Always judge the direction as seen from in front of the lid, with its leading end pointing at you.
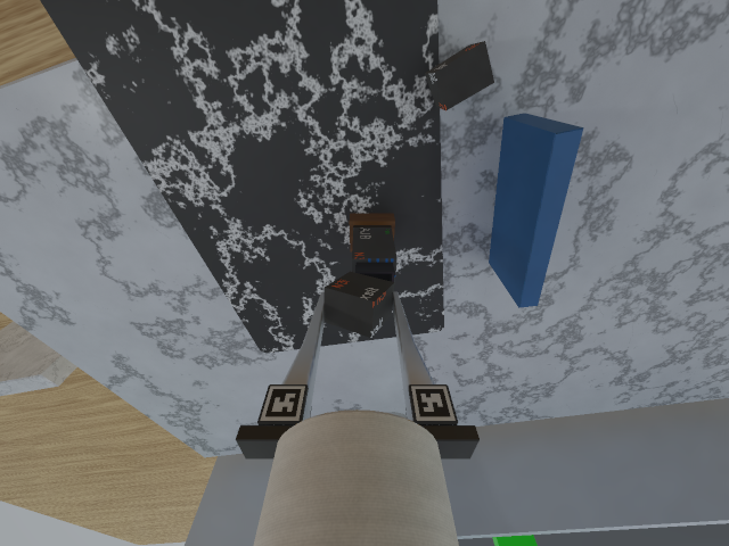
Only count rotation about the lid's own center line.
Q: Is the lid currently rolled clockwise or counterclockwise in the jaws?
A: Counterclockwise

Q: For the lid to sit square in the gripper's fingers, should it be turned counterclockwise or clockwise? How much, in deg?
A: 4° clockwise
